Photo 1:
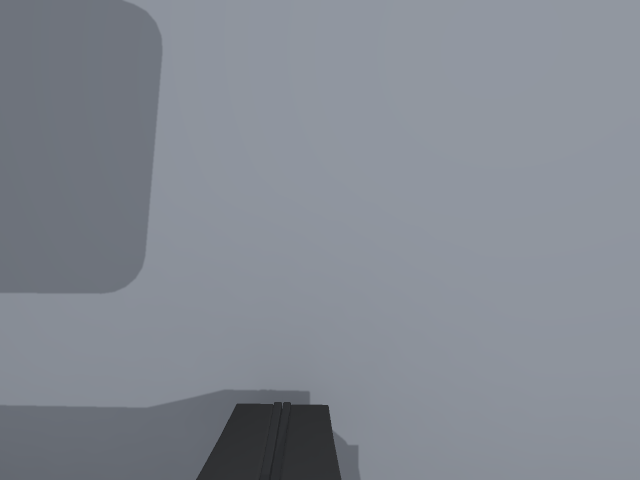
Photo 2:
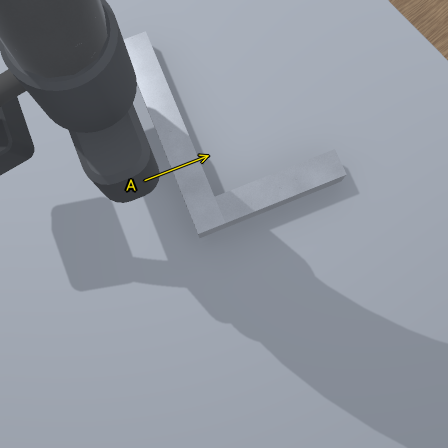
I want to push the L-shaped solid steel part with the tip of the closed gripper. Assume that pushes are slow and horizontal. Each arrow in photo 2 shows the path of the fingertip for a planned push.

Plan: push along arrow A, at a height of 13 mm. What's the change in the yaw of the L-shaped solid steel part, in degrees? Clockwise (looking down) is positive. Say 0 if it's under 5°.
0
